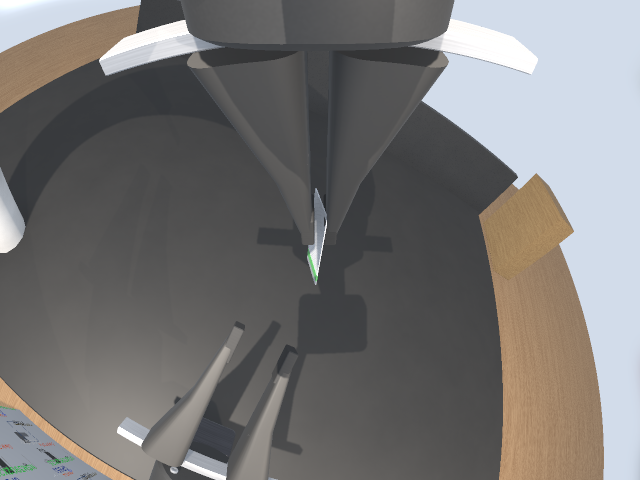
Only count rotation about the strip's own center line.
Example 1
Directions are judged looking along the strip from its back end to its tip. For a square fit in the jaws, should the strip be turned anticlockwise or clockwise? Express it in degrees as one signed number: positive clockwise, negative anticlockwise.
15
